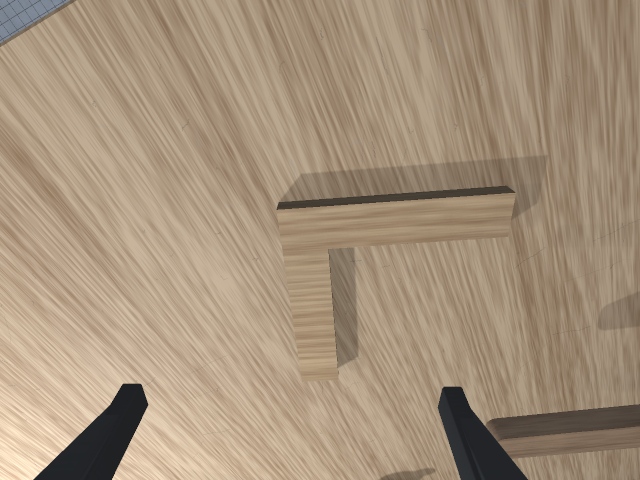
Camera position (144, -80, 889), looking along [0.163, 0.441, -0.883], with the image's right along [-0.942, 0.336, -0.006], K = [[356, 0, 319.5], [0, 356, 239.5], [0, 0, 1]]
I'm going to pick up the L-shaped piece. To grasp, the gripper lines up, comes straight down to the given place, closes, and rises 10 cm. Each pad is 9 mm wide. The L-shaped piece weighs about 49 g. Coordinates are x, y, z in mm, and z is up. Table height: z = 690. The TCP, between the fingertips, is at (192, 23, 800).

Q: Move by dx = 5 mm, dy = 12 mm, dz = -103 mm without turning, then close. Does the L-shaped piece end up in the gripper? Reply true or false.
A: true

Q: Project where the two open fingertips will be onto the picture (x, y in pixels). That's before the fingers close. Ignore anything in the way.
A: (219, 271) and (388, 272)
